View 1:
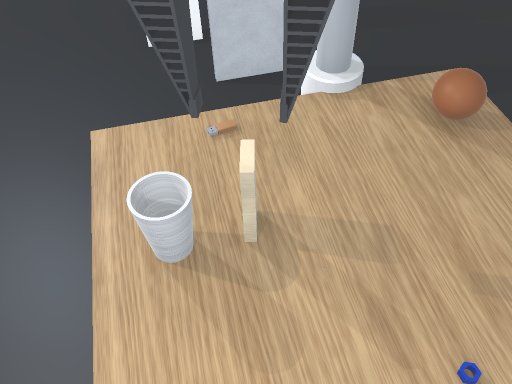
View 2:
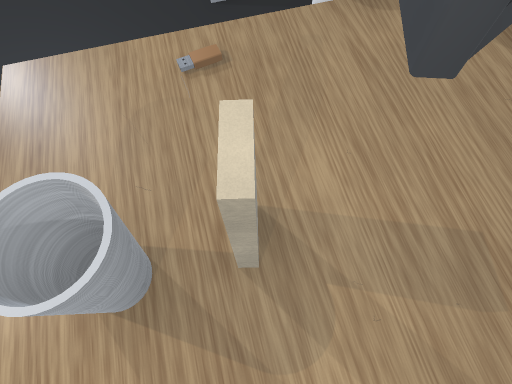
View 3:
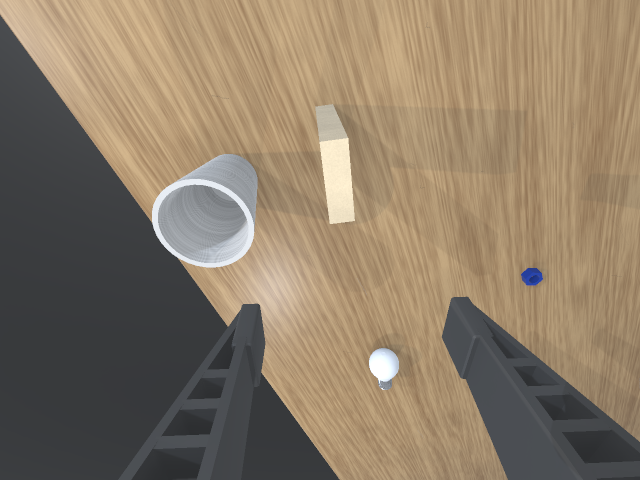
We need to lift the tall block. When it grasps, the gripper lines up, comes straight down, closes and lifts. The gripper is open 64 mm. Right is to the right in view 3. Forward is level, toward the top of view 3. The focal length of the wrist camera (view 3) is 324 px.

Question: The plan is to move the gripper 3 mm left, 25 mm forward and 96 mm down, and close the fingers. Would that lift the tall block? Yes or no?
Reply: Yes
